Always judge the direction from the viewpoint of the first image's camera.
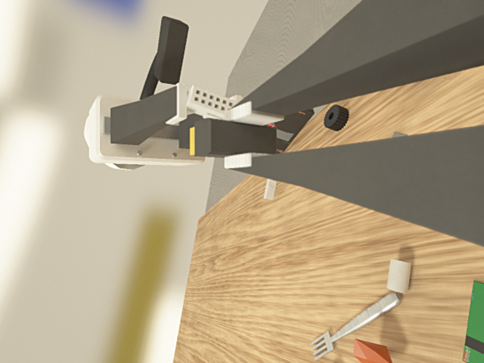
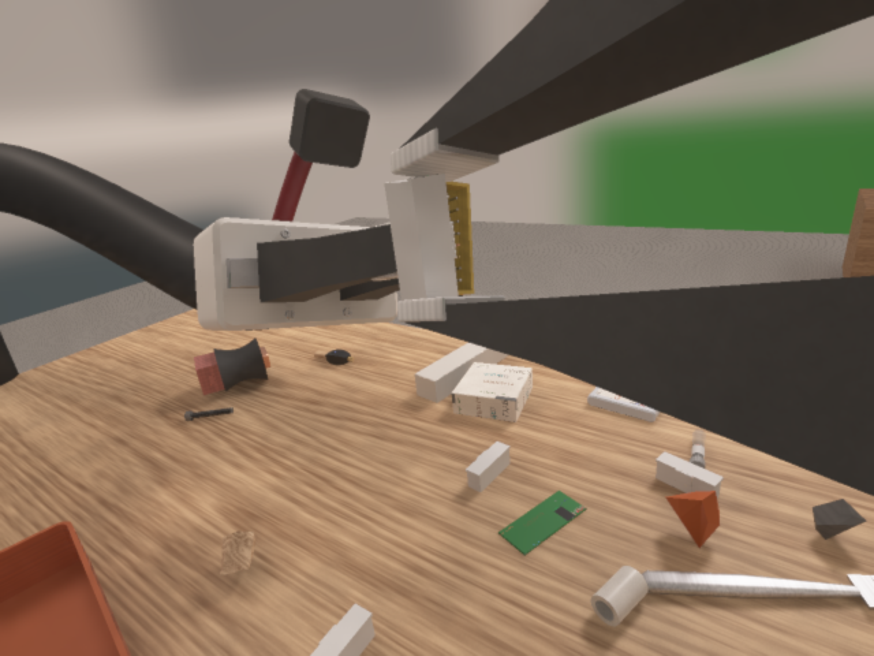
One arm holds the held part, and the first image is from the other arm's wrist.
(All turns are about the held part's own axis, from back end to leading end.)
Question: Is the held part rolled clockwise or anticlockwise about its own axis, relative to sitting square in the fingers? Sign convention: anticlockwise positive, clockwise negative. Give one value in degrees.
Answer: -13
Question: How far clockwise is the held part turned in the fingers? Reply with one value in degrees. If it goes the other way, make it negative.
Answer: 13
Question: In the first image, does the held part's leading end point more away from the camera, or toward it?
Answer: Toward
